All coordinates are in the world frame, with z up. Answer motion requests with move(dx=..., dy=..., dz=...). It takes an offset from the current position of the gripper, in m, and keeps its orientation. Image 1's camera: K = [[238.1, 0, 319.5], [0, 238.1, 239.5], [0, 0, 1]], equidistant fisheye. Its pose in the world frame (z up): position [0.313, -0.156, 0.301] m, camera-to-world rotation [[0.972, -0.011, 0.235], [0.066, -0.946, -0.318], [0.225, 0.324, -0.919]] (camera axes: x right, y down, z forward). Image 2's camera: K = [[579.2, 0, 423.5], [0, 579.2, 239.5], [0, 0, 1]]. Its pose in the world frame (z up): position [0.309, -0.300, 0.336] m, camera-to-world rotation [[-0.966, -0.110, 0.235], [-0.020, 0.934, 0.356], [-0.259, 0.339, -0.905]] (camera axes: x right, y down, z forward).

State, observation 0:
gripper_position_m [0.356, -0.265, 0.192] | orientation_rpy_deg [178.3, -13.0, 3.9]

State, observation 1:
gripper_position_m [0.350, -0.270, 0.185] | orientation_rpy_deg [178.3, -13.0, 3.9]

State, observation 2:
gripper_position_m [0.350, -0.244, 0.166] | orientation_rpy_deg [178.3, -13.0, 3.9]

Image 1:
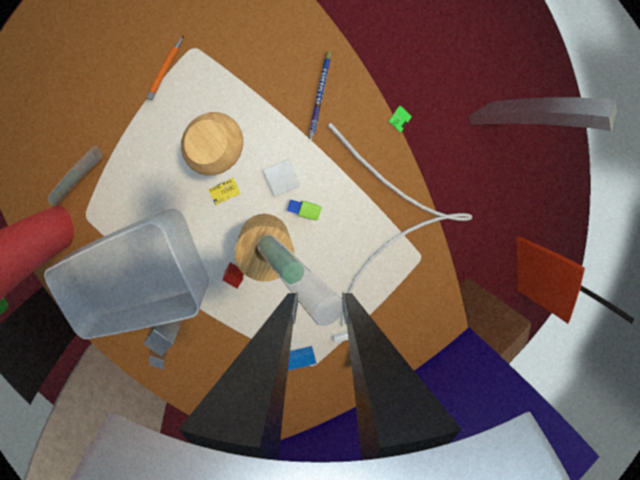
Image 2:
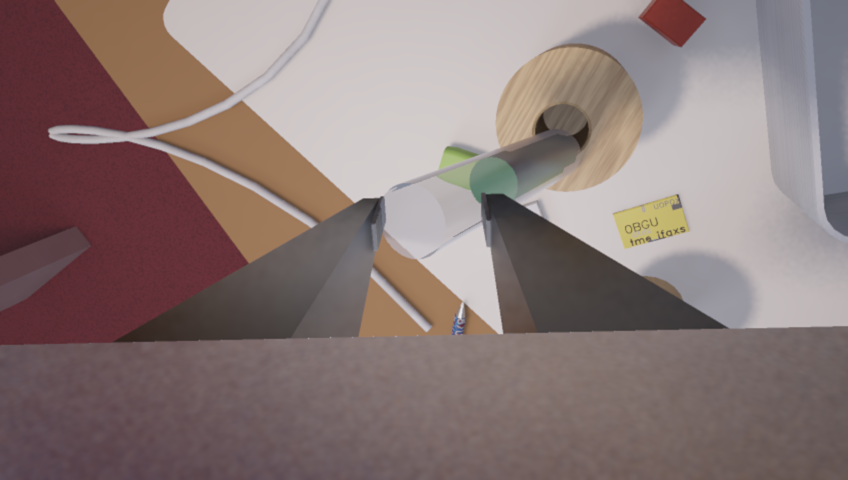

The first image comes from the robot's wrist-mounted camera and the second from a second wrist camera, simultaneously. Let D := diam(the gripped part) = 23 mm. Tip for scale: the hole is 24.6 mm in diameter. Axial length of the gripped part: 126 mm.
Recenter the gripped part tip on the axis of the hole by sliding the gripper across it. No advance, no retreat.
move(dx=-0.001, dy=-0.010, dz=0.000)

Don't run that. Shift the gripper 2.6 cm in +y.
move(dx=0.000, dy=0.026, dz=0.000)

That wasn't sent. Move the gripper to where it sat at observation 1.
move(dx=0.000, dy=-0.026, dz=0.019)
